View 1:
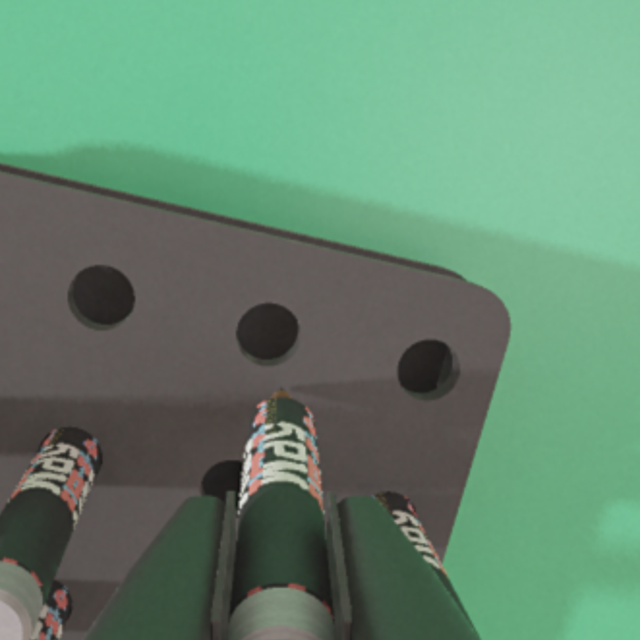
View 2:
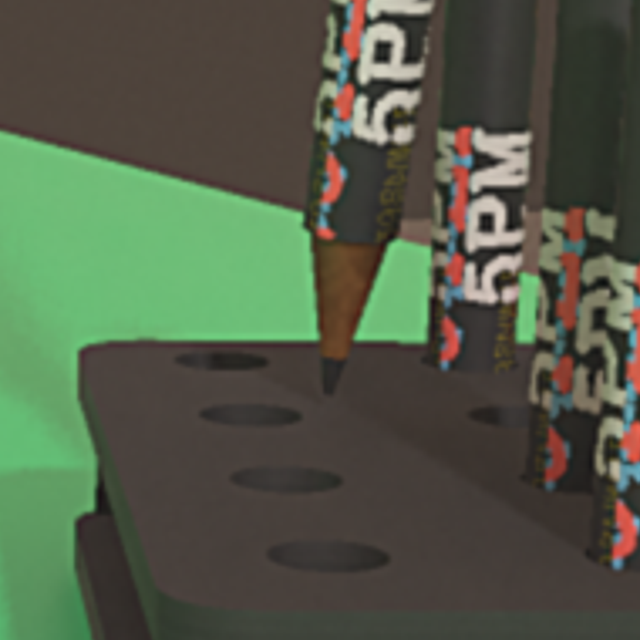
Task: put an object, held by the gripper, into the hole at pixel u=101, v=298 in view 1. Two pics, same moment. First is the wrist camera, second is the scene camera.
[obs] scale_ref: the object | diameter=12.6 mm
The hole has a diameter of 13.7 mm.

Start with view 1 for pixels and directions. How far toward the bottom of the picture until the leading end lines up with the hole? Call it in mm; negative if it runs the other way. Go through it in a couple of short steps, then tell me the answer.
Leading end at (281, 390), hole at (101, 298)
Gap along the axis ≈ 1.7 mm
Pushed straight in, it lands at (280, 388)
Its miss has a component of 92.6 px toward the bottom of the picture
Scale that way ≈ 4.68 px/mm
Offset = 92.6 / 4.68 = 19.8 mm
So: -19.8
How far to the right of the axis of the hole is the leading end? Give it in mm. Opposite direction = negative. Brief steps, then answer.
Leading end at (281, 390), hole at (101, 298)
Gap along the axis ≈ 1.7 mm
Pushed straight in, it lands at (280, 388)
Its miss has a component of 177.2 px to the right
Scale that way ≈ 4.81 px/mm
Offset = 177.2 / 4.81 = 36.8 mm
So: 36.8
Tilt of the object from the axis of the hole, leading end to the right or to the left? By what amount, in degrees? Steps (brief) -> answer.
Leading end at (281, 390)
50 mm back along its center line: (281, 496)
If it were straight, that would be at (301, 476)
The difference has a component of 20.4 px to the left
At about 6.4 px/mm, that's 20.4 / 6.4 = 3.2 mm
Its rear end leans asin(3.2 / 50) = 4° that way, so its leading end points to the right
So: right, 4°
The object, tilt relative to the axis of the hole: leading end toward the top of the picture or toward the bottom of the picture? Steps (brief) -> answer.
Leading end at (281, 390)
50 mm back along its center line: (281, 496)
If it were straight, that would be at (301, 476)
The difference has a component of 20.4 px toward the bottom of the picture
At about 6.03 px/mm, that's 20.4 / 6.03 = 3.4 mm
Its rear end leans asin(3.4 / 50) = 4° that way, so its leading end points toward the top of the picture
So: up
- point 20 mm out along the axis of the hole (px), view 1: (86, 316)
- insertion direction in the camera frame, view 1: [-0.06, -0.23, 0.97]
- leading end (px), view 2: (328, 394)
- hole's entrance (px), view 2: (286, 479)
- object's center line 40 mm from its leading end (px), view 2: (369, 89)
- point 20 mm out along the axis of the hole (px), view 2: (293, 313)
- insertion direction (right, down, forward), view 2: [-0.02, 0.95, 0.33]
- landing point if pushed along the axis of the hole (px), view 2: (327, 407)
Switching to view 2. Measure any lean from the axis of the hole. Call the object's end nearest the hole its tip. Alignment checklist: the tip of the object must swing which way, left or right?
right
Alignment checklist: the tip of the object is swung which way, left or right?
left
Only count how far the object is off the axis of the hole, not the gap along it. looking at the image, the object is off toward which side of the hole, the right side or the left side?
the right side
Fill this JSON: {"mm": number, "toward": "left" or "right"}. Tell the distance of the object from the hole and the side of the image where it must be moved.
{"mm": 4.7, "toward": "left"}
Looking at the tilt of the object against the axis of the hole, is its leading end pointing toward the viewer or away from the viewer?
away
